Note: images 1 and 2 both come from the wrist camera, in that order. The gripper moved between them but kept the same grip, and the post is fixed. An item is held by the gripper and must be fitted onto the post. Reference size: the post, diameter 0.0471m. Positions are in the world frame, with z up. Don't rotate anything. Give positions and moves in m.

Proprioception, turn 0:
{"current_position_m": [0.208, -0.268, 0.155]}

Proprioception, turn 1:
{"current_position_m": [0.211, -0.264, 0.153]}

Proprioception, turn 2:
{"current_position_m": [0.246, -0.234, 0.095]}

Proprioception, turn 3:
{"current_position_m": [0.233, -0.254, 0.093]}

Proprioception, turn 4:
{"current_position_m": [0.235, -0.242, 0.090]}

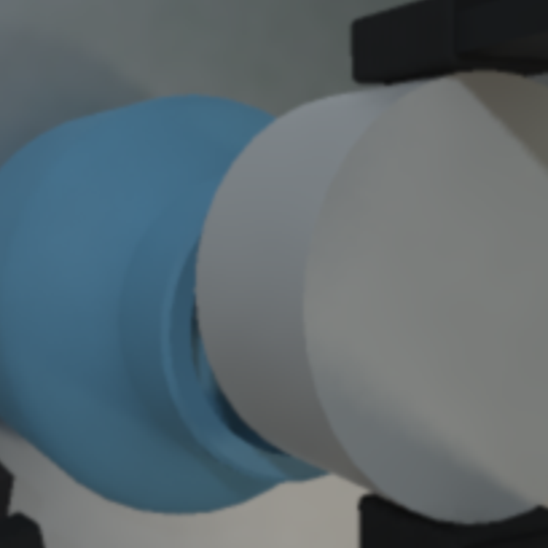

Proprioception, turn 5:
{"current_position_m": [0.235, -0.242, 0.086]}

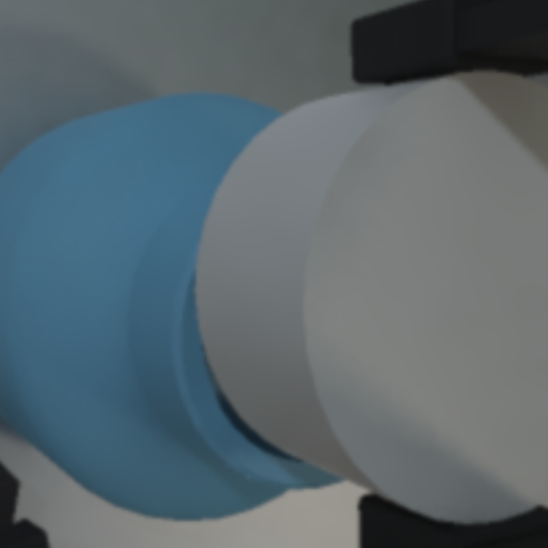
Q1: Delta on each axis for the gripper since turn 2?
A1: [-0.011, -0.008, -0.009]

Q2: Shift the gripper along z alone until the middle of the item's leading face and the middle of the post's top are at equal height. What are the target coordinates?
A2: [0.235, -0.242, 0.077]
